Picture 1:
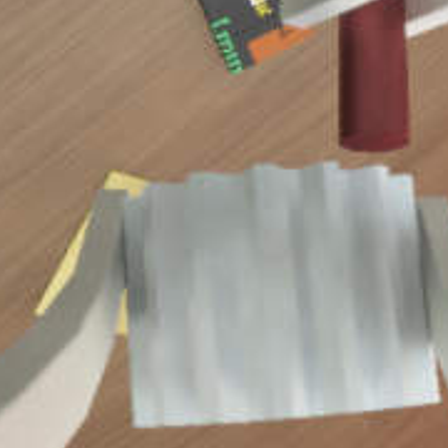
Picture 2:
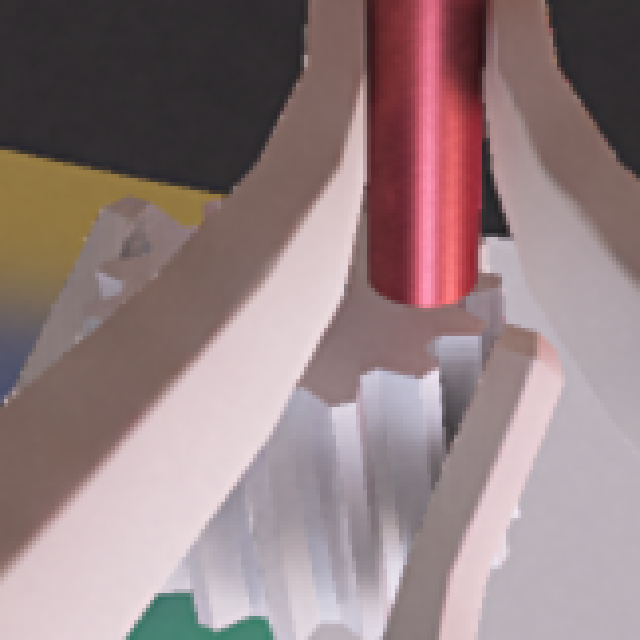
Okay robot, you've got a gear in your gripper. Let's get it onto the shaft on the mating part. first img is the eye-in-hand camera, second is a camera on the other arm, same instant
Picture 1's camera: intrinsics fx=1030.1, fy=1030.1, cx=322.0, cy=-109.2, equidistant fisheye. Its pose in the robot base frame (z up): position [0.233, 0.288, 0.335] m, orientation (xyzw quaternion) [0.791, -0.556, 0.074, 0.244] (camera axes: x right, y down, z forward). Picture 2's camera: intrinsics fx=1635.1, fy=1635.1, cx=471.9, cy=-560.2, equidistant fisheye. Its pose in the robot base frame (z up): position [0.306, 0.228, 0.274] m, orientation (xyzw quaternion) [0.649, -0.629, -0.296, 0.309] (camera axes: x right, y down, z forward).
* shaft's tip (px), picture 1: (374, 143)
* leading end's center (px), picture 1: (267, 198)
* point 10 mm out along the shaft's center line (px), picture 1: (376, 237)
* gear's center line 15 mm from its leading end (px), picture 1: (280, 343)
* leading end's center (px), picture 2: (291, 288)
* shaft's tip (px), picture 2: (423, 274)
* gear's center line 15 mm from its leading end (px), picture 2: (313, 444)
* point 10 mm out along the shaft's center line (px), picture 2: (421, 385)
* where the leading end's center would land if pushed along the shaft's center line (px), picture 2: (289, 222)
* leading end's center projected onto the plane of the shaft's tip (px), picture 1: (268, 143)
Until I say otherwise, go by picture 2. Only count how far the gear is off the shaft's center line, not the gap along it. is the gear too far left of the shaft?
yes
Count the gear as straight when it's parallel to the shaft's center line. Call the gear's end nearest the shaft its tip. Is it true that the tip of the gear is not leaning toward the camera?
Yes
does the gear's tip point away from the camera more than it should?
yes
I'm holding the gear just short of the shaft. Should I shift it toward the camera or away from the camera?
I should shift it toward the camera.
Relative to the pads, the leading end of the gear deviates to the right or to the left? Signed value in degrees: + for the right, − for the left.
-6
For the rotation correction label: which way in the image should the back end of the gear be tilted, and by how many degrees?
Left, 5°
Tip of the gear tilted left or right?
Left
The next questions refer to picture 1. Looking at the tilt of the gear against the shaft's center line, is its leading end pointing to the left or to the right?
left
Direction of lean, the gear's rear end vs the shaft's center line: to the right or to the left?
right
